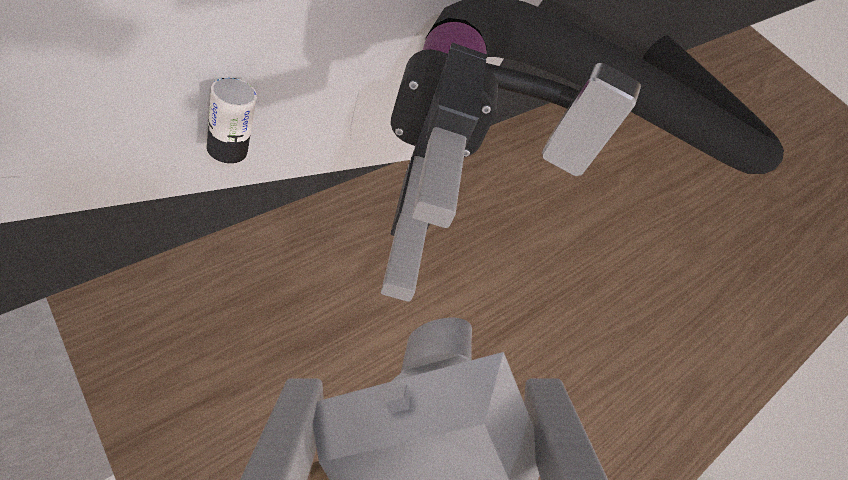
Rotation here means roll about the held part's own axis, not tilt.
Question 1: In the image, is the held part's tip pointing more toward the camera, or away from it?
away

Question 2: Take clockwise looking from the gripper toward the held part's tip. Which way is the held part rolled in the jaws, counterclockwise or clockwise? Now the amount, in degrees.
counterclockwise, 22°

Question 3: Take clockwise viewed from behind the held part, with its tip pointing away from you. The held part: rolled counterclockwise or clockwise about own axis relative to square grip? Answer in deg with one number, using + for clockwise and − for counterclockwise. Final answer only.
-22

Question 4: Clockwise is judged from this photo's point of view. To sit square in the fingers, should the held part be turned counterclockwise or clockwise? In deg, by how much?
clockwise, 22°

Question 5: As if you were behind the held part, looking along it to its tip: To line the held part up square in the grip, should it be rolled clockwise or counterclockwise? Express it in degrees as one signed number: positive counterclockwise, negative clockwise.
-22
